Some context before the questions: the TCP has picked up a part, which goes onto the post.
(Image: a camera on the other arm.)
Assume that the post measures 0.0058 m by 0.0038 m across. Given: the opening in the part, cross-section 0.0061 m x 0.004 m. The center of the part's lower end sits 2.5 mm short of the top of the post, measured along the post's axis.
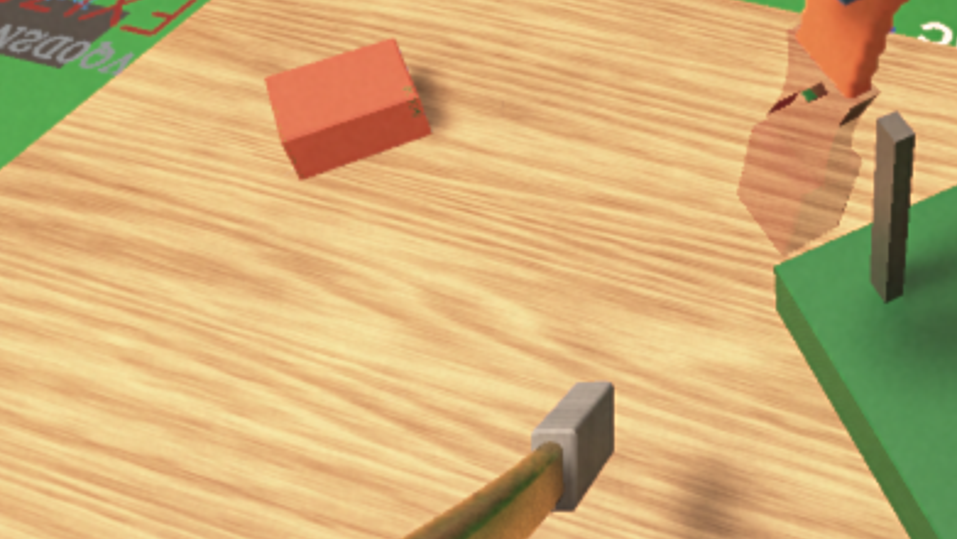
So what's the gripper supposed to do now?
Tilt the part's upper end 11.1° to the left and 7.1° away from the viewer, pivoting on its leading end. Turn it 9.1° clockwise, as seen from its upper end. Move the part 16.1 mm to the right and 19.1 mm away from the viewer. Then slide it straight on.
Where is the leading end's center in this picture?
[787, 210]
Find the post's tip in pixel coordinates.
[896, 125]
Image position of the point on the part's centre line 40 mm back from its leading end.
[843, 26]
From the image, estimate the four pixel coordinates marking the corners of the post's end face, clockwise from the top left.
[876, 118], [896, 110], [915, 133], [895, 142]
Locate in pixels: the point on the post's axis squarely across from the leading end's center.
[896, 114]
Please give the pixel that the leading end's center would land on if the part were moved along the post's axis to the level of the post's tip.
[788, 221]
